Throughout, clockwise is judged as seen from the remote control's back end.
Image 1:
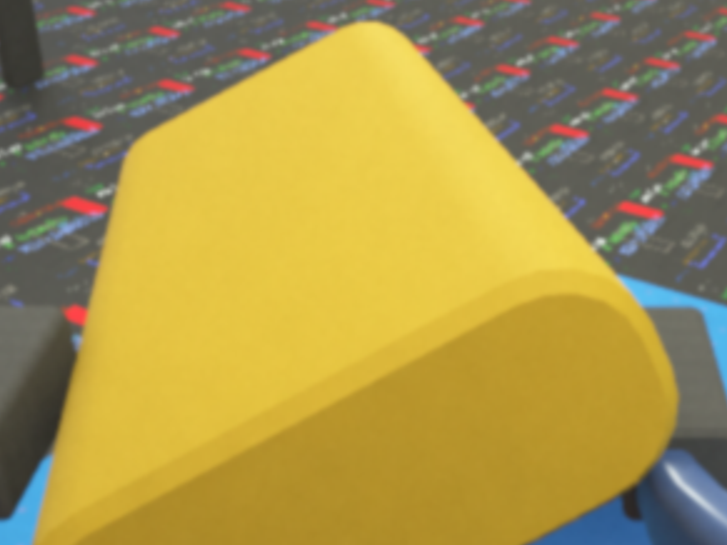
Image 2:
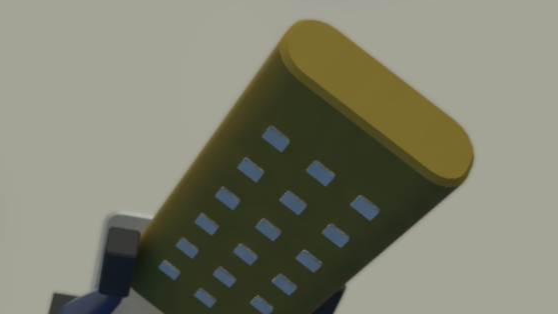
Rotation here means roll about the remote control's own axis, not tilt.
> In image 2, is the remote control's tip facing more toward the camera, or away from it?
toward
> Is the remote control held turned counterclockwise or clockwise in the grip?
counterclockwise
